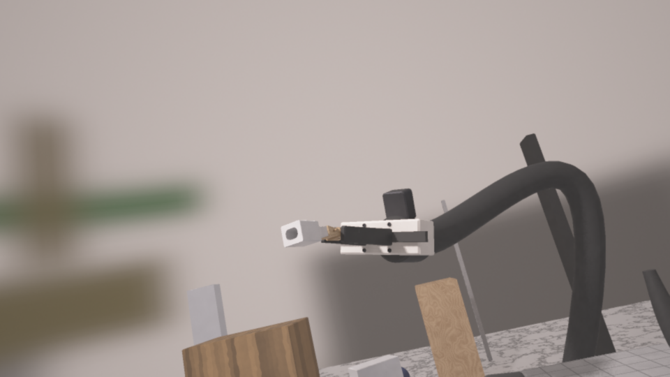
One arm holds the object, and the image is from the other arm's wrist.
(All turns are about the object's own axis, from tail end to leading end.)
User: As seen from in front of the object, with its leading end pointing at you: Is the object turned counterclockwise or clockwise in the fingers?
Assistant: counterclockwise

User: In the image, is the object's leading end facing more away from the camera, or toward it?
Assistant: toward
